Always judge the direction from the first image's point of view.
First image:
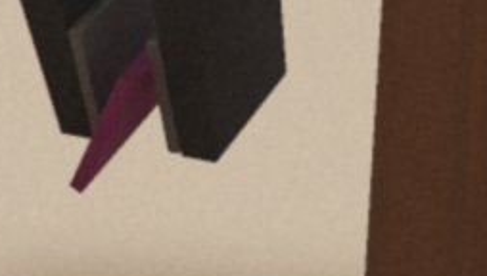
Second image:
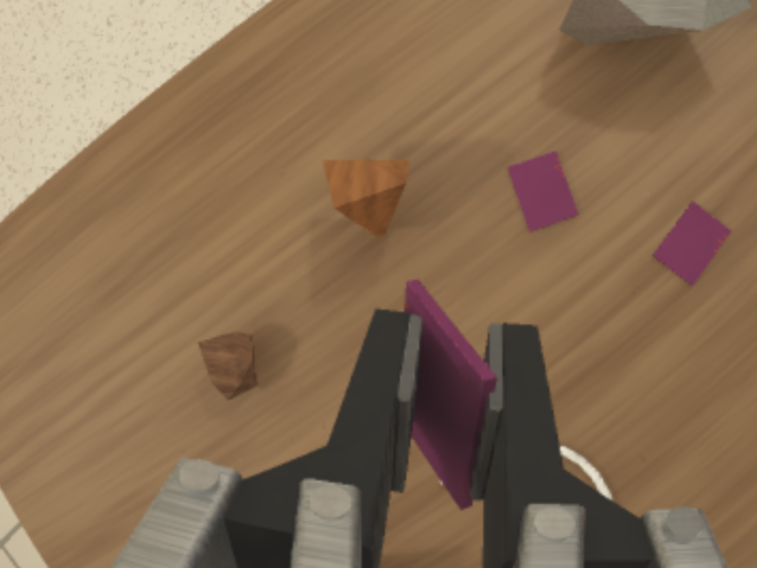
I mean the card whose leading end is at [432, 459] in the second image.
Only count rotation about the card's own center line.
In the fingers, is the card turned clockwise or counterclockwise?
Clockwise
